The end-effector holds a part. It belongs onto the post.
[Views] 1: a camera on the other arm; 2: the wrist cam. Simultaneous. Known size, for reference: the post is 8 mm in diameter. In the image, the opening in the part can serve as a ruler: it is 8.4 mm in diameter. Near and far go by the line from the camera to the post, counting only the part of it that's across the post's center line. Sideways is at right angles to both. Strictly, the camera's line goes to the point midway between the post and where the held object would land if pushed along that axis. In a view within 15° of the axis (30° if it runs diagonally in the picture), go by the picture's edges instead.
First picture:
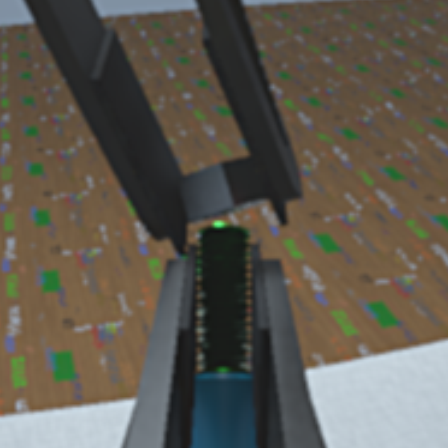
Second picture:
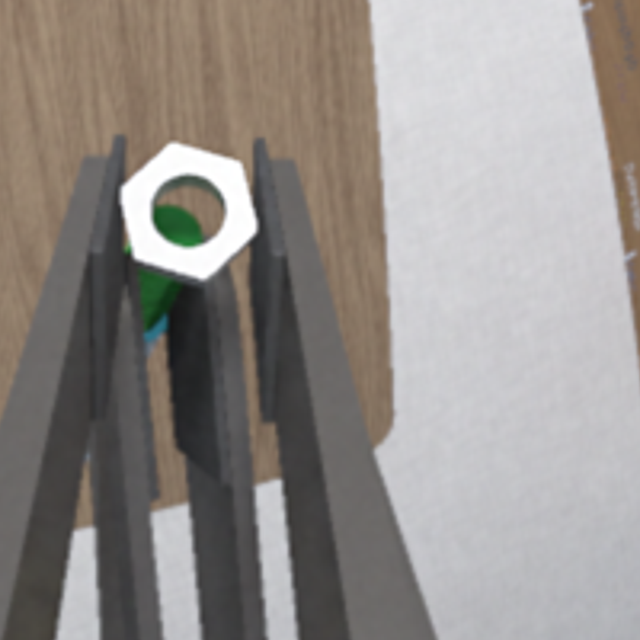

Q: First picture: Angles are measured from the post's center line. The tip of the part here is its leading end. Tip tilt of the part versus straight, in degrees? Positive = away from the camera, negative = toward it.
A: +13.4°

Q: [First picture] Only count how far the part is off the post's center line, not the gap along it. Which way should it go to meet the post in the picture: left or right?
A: Left

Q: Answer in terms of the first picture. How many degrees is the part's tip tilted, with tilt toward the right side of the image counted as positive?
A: 16.8°
